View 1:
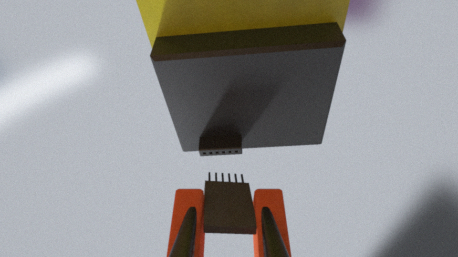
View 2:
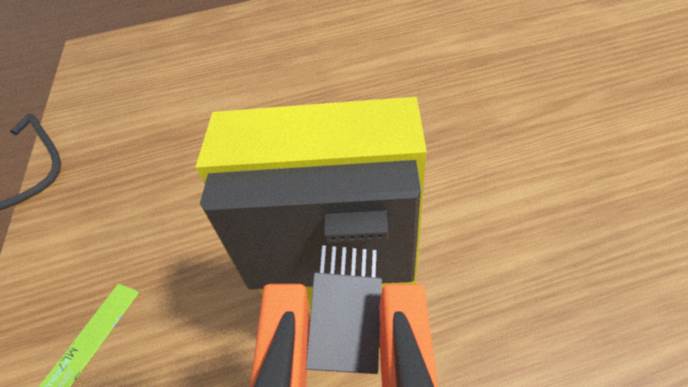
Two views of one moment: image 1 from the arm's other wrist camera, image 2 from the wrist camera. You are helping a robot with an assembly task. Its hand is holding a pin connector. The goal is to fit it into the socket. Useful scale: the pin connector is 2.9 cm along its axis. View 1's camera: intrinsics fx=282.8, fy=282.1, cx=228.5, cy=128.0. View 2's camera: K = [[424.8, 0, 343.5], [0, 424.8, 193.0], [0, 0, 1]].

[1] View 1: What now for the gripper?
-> Swing the pin connector's back end 3.3 degrees to the left and 20.4 degrees away from the viewer, pivoting on its tip. Twist it 12.6 degrees anticlockwise, as seen from its back end. Move the pin connector 2.2 mm to the left and 5.0 mm toward the viewer. Then push it straight in.
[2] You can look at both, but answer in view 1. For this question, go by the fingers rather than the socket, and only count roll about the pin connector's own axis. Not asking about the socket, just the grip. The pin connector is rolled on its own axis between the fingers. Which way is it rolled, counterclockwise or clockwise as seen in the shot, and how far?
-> Clockwise, 6.7°
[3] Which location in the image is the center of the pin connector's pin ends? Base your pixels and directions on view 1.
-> (225, 173)
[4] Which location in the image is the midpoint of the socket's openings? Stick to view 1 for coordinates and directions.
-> (220, 152)
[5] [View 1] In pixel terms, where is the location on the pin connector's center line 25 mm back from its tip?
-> (229, 221)
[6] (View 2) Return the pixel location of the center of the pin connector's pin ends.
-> (349, 248)
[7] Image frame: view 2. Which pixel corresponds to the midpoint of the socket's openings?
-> (356, 237)
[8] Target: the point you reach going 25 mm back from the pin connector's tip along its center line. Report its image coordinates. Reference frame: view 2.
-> (342, 355)
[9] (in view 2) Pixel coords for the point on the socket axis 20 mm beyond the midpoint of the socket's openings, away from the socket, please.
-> (358, 307)
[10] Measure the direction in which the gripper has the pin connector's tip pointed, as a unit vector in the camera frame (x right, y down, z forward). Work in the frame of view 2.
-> [0.06, -0.94, 0.34]
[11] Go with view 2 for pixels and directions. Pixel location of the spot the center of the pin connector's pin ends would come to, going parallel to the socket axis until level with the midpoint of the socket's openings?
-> (349, 226)
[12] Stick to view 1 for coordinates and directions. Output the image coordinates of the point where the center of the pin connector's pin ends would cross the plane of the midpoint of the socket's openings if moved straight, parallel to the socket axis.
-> (225, 160)
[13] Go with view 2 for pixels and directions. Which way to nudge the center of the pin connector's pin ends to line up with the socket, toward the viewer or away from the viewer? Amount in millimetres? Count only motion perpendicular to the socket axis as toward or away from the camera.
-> away, 5.1 mm
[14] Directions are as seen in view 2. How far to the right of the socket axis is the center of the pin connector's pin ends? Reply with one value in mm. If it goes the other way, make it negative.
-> -1.9
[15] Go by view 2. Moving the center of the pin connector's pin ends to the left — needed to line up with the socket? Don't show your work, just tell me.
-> no
